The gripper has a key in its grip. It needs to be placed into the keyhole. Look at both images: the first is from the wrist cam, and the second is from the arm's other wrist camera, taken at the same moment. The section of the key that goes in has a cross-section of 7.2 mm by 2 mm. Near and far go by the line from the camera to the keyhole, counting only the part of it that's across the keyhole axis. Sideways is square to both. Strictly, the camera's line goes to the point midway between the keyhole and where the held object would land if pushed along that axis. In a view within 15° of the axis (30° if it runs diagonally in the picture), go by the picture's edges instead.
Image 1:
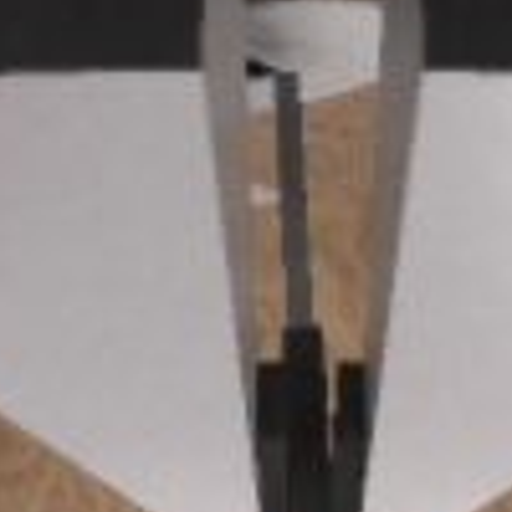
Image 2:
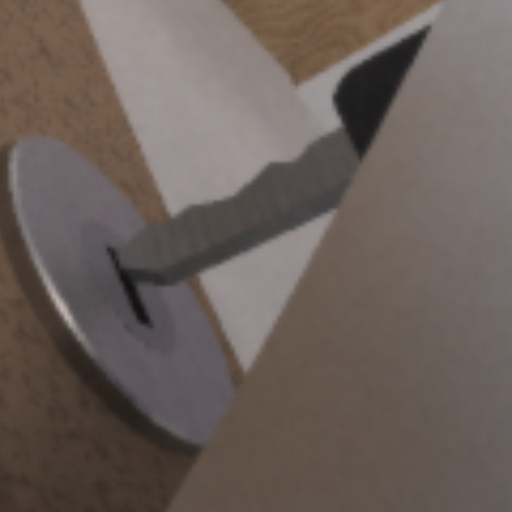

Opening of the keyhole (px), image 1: [246, 66]
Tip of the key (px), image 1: [285, 75]
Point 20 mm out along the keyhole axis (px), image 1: [282, 301]
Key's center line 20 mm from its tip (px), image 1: [299, 316]
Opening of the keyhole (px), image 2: [128, 286]
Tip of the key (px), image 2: [124, 267]
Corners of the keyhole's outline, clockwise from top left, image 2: [104, 243], [120, 252], [154, 329], [137, 321]
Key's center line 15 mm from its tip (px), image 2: [290, 190]
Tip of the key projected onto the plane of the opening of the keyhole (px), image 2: [108, 274]
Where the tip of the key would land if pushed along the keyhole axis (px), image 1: [282, 57]
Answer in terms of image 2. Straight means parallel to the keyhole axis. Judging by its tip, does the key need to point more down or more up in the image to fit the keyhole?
down
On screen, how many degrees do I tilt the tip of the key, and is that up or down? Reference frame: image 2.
3°, down
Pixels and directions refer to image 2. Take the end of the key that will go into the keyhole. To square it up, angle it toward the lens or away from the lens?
Away from the lens
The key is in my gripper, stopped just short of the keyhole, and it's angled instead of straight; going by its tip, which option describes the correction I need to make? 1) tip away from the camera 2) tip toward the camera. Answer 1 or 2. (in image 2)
1
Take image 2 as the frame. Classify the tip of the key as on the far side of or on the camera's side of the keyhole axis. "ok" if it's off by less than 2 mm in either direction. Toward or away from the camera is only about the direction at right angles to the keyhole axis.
Camera's side
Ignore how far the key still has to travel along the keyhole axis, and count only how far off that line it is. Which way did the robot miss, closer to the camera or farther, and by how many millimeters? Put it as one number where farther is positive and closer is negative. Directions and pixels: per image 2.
-3 mm
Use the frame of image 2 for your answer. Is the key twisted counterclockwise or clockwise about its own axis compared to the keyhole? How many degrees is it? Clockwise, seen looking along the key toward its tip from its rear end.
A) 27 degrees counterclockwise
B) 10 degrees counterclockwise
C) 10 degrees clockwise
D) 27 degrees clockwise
D
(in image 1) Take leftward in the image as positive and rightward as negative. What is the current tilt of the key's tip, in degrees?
-5°
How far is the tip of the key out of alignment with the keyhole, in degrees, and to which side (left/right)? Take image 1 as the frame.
5 degrees, right
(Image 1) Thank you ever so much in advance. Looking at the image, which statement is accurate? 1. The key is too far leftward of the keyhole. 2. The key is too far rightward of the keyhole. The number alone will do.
2
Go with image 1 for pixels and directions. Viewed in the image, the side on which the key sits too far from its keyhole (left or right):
Right
